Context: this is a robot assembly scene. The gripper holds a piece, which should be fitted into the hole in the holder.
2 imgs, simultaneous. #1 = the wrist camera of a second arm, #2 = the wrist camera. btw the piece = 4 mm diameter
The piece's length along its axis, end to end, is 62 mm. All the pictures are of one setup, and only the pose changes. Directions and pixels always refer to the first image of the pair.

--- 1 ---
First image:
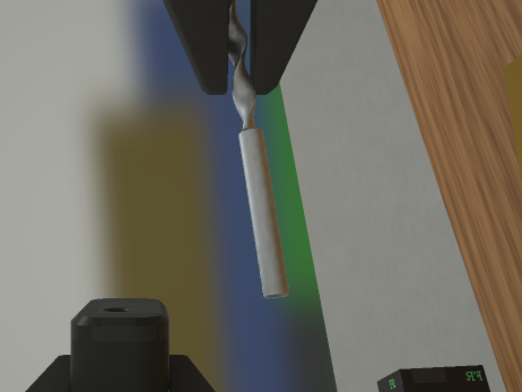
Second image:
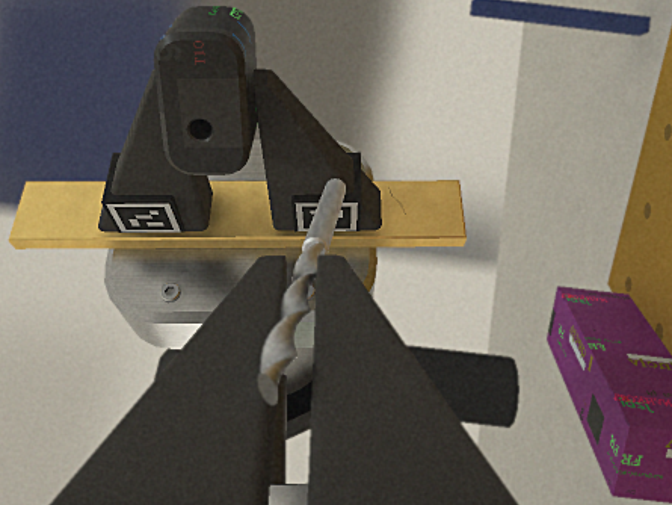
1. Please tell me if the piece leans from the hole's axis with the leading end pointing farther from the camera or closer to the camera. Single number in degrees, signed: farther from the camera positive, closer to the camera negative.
-10
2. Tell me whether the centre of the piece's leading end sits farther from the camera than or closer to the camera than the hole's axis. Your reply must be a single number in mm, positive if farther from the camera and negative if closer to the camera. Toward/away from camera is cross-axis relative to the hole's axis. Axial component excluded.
-8.5
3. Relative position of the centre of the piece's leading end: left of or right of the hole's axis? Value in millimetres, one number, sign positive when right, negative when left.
26.4

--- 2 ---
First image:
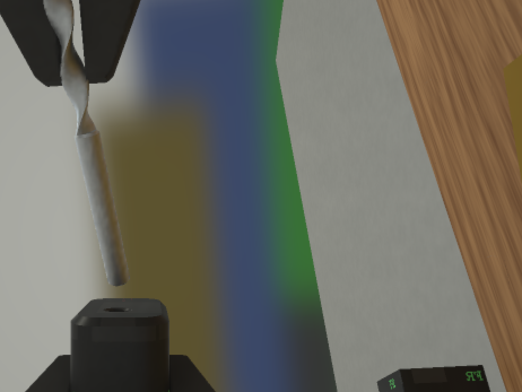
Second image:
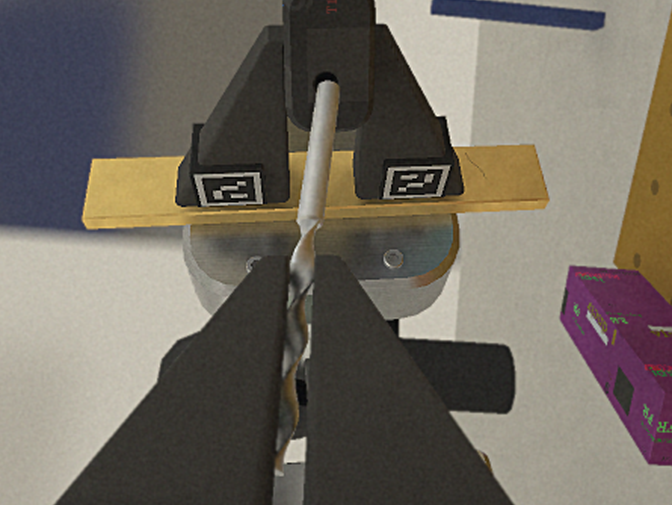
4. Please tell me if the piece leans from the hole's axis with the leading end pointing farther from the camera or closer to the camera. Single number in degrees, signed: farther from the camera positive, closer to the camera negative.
26
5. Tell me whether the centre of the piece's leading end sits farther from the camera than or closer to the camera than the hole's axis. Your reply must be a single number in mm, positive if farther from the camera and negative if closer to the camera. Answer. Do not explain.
1.4
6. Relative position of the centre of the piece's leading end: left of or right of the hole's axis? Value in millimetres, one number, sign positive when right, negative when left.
0.3

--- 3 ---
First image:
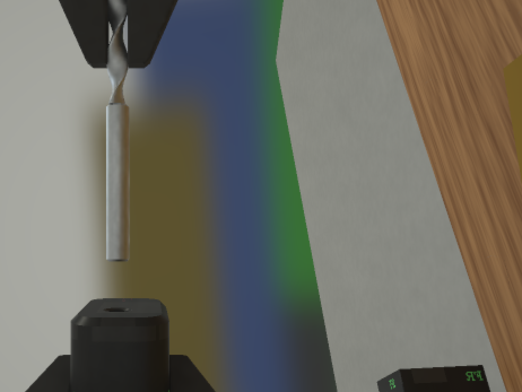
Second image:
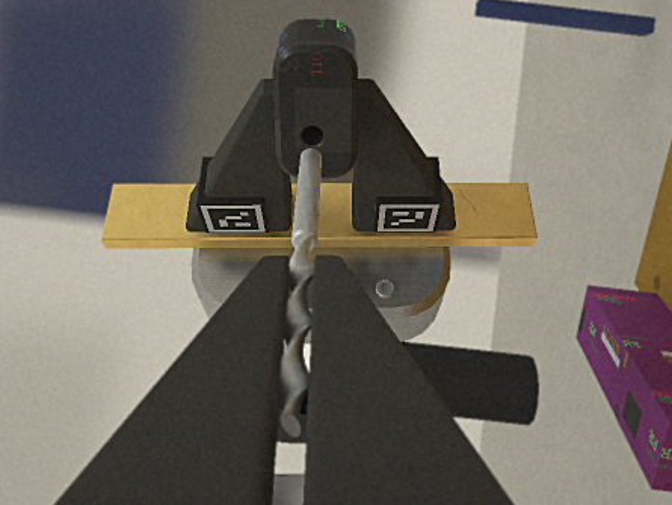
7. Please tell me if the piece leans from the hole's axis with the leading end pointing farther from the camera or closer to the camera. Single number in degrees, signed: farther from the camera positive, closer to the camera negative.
0
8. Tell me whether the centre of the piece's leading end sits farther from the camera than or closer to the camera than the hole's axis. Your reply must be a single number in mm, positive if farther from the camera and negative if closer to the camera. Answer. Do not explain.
0.0
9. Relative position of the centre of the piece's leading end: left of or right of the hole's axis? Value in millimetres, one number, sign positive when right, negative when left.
0.0
